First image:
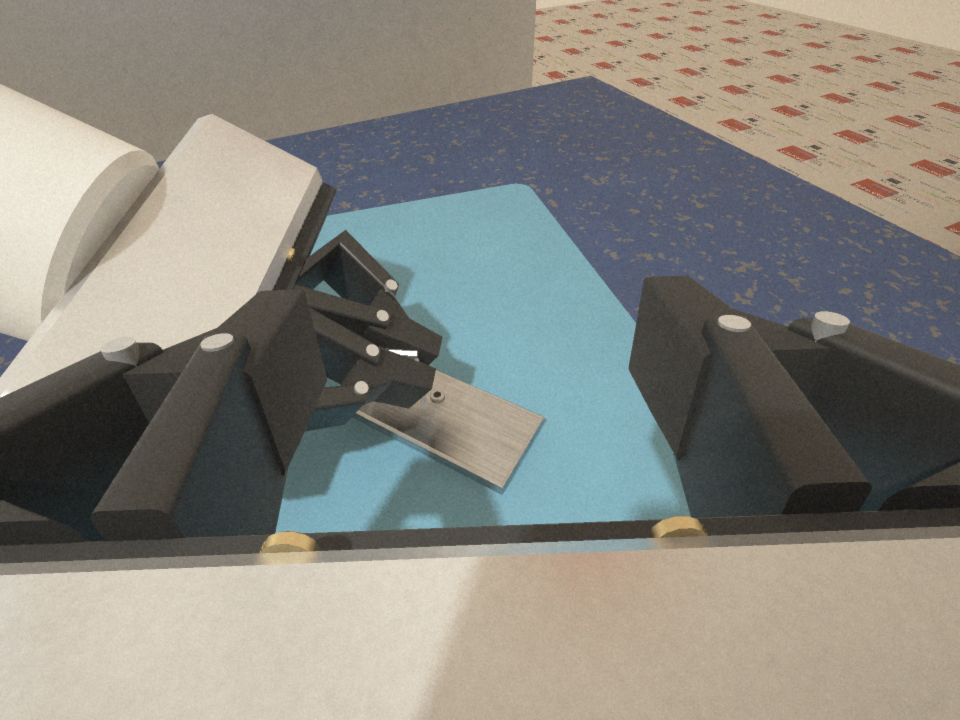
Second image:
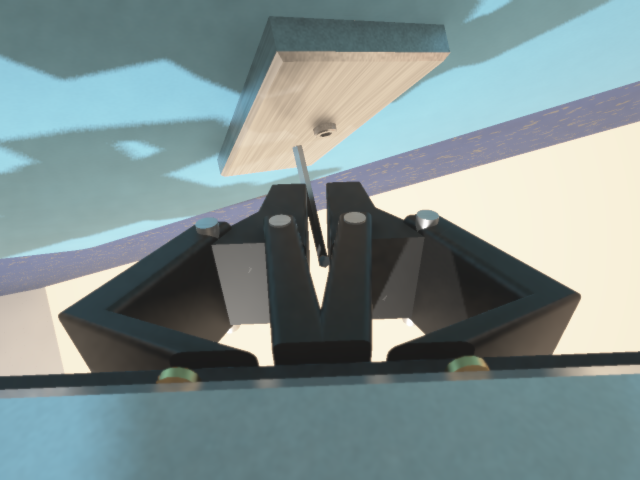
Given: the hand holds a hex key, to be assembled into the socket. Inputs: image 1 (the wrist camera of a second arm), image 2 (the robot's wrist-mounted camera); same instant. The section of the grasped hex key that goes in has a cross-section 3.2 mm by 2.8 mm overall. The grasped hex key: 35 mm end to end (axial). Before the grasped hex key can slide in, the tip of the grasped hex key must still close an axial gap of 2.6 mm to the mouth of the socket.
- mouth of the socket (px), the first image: (437, 394)
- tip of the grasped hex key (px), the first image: (424, 406)
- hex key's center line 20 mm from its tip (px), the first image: (418, 376)
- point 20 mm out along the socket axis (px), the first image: (432, 365)
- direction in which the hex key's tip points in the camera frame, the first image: [0.05, 0.68, 0.73]
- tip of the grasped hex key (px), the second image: (297, 146)
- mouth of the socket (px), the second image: (326, 134)
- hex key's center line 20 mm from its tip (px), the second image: (312, 215)
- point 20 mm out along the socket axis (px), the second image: (340, 201)
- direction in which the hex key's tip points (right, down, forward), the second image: [-0.23, -0.97, 0.02]
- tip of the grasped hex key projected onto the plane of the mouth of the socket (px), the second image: (295, 137)
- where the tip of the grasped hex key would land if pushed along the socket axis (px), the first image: (425, 409)
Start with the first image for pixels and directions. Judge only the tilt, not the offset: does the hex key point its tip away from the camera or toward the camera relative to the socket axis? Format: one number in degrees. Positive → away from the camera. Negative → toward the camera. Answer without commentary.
-0.8
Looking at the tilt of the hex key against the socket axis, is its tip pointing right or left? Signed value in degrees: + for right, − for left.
+1.2
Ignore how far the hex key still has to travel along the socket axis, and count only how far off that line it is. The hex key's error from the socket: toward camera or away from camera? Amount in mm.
Toward camera, 7.4 mm.
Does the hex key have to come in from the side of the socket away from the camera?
No
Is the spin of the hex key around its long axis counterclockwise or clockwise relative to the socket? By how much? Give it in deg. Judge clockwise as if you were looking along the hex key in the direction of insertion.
Hard to tell from this view: probably between 18.0 degrees counterclockwise and 51.0 degrees counterclockwise. A closer look or another angle would help.
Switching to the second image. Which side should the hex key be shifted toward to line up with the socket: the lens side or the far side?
the far side
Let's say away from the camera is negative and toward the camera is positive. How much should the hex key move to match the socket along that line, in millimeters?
-3.8 mm
